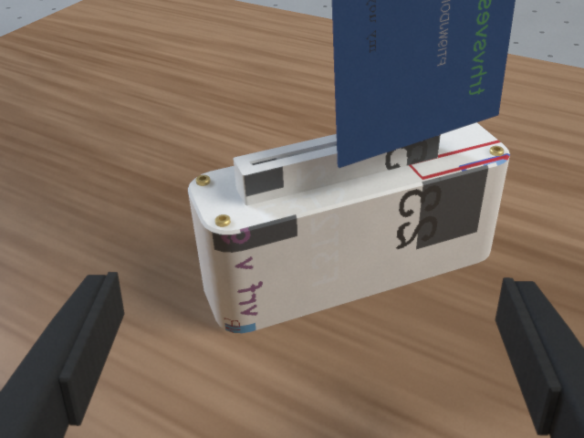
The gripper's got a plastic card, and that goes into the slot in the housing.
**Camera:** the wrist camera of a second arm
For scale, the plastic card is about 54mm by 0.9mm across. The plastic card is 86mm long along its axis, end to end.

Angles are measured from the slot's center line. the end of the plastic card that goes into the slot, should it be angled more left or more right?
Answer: left

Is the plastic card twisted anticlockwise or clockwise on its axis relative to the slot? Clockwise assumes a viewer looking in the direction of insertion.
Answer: anticlockwise

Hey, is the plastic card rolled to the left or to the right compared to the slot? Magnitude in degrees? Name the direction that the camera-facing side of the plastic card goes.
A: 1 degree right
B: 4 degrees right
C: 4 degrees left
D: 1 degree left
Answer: B

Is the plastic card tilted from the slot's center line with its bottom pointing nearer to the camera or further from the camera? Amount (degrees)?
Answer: further, 2 degrees
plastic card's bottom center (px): (421, 140)
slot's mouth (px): (339, 142)
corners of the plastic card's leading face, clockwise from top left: (341, 165), (492, 115), (494, 117), (343, 167)
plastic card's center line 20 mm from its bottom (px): (424, 78)
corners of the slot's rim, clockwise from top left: (255, 161), (417, 123), (419, 125), (256, 163)
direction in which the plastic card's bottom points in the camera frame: [0.07, 0.76, 0.64]
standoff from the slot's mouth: 1.4 mm
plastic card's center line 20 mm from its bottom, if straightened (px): (427, 77)
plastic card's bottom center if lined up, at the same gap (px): (340, 138)
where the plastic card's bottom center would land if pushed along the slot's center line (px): (420, 144)
